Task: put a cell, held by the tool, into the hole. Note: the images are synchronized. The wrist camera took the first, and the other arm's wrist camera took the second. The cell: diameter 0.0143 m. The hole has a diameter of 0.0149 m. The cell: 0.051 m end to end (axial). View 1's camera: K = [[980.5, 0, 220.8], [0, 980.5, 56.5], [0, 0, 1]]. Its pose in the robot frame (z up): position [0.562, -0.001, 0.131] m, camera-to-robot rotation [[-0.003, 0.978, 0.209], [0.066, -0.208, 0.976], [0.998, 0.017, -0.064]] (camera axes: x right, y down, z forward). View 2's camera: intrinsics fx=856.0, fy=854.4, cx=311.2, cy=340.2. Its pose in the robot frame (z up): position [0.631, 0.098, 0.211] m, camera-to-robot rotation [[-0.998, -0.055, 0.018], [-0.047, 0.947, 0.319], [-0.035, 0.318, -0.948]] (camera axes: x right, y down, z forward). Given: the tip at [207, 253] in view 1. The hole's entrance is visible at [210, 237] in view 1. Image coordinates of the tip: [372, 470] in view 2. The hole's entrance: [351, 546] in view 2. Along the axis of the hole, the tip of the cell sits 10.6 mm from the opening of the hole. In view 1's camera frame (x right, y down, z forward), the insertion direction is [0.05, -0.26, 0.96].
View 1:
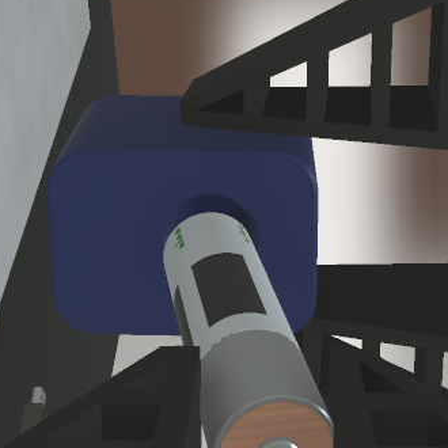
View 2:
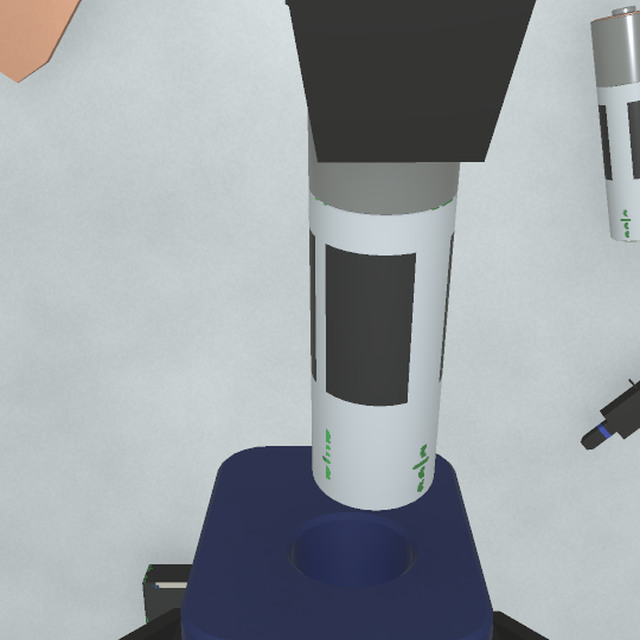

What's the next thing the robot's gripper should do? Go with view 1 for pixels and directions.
Swing the cell's back end 12 deg left, pivoting on its tip. Move the cell 2.4 mm to the far side. Then guide it straight in.
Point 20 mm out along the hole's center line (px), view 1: [203, 296]
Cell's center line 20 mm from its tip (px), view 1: [229, 316]
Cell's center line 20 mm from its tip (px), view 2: [377, 325]
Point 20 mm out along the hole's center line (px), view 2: [352, 397]
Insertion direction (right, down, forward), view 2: [0.01, 0.94, 0.34]
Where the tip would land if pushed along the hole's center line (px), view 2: [371, 547]
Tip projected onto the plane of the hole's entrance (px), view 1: [211, 224]
